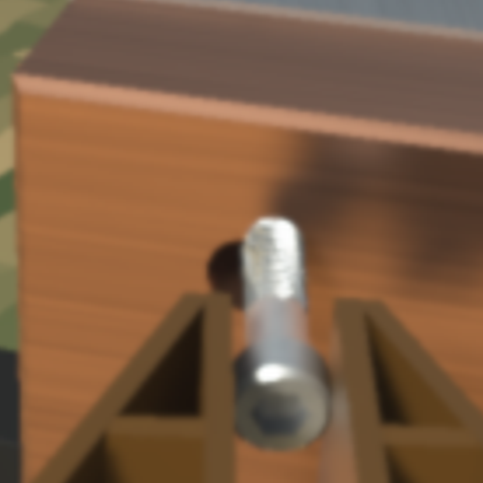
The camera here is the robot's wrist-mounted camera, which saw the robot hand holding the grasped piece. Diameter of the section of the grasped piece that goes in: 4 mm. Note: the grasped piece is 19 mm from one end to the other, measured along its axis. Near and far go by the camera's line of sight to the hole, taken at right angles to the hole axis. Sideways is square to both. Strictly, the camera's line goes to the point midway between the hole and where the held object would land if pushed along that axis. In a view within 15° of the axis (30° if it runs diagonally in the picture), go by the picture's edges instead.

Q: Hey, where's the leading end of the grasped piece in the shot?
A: (273, 243)

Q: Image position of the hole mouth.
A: (245, 276)

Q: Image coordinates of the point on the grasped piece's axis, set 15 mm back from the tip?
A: (278, 375)

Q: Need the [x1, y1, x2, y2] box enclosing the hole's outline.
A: [206, 239, 285, 312]

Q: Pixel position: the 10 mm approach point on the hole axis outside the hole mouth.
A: (210, 349)

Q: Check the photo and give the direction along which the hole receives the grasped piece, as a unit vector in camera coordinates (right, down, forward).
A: [0.22, -0.53, 0.82]

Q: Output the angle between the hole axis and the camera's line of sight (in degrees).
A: 31°

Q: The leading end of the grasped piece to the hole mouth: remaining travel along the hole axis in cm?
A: 0.25 cm

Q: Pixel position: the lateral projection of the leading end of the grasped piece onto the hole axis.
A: (237, 293)

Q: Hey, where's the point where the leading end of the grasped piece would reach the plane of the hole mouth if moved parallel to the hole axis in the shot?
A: (281, 226)

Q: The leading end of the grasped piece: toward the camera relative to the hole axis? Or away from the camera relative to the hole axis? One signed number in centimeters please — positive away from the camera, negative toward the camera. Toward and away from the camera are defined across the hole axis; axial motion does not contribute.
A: -0.47

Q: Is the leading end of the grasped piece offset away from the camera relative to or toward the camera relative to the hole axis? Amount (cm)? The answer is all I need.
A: toward, 0.47 cm

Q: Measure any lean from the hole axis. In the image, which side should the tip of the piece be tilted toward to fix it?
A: Right

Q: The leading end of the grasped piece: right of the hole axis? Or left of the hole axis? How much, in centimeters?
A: right, 0.07 cm

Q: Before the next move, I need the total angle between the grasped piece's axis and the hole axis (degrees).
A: 14°
